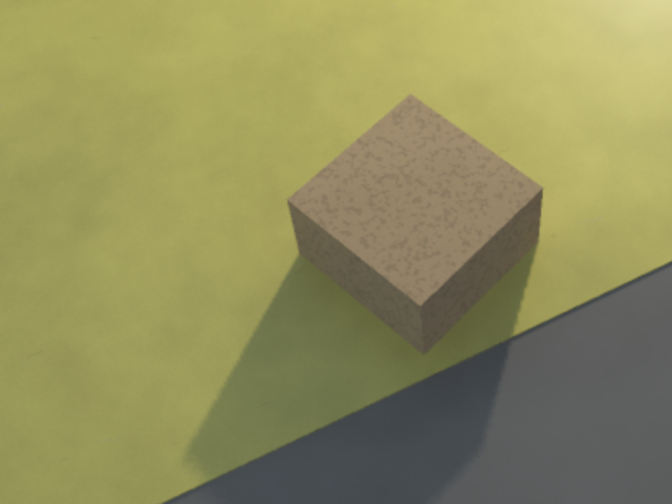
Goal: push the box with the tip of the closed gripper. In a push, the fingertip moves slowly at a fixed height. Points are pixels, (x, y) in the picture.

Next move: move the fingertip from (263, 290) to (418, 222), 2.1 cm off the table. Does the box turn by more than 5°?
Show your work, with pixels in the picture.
In the picture, it goes mostly right.
The center of mass is at (417, 221).
The push's line passes through the center of mass.
Pushing right, through the center of mass, slides it with almost no turn.
Answer: No.
